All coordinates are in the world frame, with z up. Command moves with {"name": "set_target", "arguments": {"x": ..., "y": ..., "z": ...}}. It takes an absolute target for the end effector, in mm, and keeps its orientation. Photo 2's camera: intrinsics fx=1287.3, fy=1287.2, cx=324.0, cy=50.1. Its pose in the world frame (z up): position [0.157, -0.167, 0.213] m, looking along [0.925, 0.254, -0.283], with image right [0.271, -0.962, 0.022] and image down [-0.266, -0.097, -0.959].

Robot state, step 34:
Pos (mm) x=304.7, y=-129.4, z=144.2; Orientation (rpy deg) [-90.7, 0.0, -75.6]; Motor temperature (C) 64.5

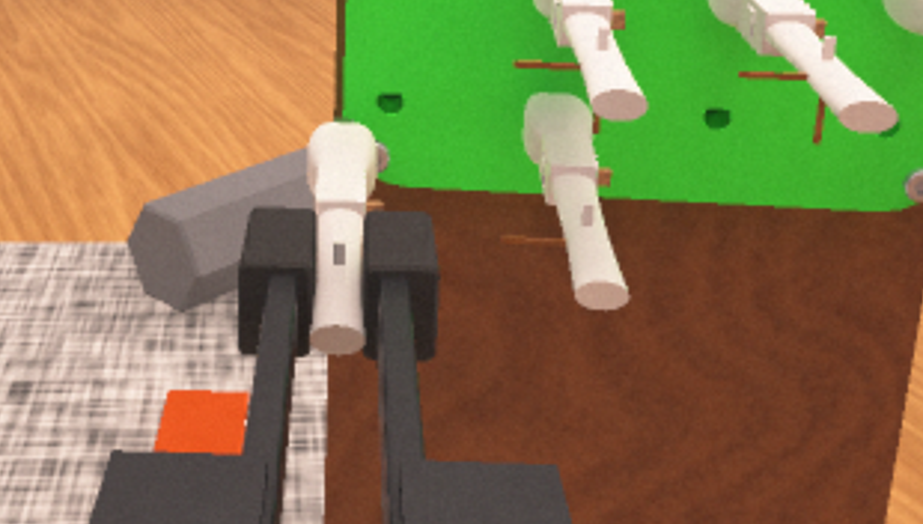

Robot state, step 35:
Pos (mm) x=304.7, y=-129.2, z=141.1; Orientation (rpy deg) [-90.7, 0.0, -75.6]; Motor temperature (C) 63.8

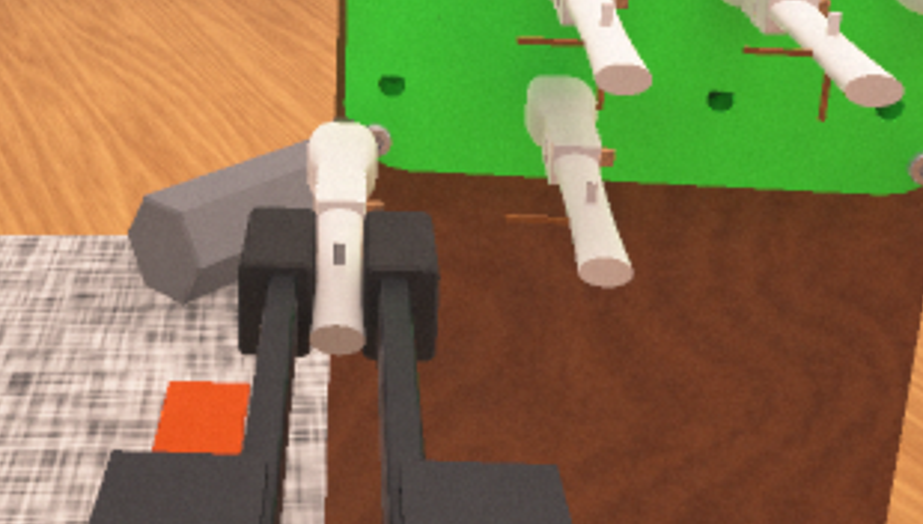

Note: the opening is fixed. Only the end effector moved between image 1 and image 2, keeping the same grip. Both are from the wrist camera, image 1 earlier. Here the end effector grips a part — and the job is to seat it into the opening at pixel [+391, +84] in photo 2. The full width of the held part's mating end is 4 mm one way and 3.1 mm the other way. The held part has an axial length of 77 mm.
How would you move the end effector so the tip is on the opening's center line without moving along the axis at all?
{"name": "set_target", "arguments": {"x": 306.2, "y": -137.2, "z": 148.2}}
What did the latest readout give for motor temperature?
63.8 C
